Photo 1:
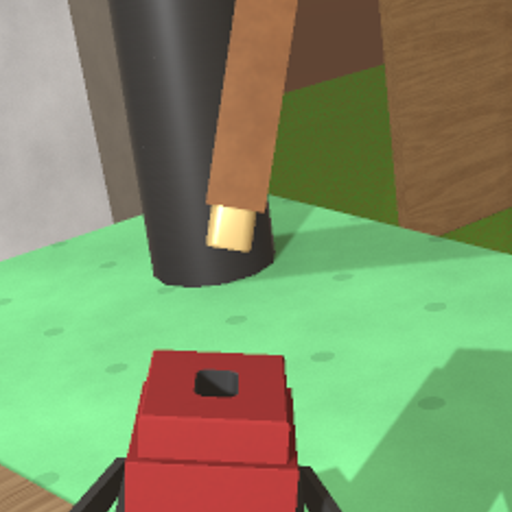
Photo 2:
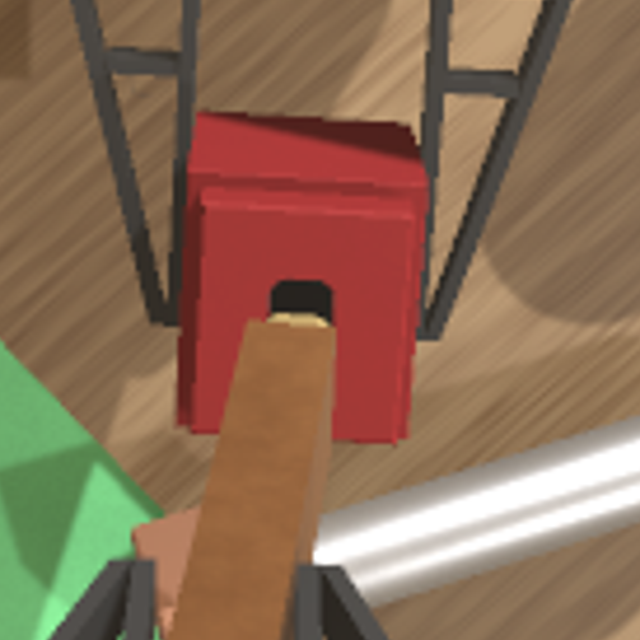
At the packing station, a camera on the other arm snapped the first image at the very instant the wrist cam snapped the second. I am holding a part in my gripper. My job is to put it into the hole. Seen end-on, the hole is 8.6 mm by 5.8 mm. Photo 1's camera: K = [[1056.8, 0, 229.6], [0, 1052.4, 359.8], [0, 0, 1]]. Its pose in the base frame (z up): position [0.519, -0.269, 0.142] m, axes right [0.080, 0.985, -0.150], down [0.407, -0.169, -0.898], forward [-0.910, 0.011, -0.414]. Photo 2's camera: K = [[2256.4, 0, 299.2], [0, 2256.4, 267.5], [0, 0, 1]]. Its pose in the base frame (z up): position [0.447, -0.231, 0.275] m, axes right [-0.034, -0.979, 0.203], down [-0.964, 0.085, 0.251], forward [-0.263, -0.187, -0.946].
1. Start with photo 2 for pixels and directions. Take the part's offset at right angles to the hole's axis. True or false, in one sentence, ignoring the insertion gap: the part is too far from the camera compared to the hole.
False, it is not too far from the camera.

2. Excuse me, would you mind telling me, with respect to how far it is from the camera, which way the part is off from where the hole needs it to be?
Too near the camera

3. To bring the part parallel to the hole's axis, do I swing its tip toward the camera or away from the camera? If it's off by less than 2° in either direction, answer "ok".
away

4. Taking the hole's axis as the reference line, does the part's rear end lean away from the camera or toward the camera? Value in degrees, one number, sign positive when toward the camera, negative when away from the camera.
-15

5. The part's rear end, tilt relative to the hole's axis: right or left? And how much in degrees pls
left, 7°

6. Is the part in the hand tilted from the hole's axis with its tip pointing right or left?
right
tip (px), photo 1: (227, 247)
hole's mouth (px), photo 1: (216, 383)
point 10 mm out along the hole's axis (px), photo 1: (219, 316)
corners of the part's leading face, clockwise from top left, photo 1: (207, 243), (246, 249), (249, 252), (207, 245)
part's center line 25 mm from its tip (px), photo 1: (258, 47)
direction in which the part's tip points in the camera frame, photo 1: [-0.15, 0.98, 0.14]
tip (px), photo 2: (296, 355)
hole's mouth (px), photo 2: (300, 326)
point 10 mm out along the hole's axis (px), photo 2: (301, 358)
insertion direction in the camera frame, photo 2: [-0.01, -0.26, 0.96]
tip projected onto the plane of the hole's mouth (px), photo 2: (294, 287)
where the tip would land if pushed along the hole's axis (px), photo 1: (221, 394)

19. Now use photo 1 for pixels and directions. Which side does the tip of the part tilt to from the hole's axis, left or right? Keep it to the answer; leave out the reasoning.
left

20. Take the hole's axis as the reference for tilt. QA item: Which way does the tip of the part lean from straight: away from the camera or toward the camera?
The tip leans 15° toward the camera.
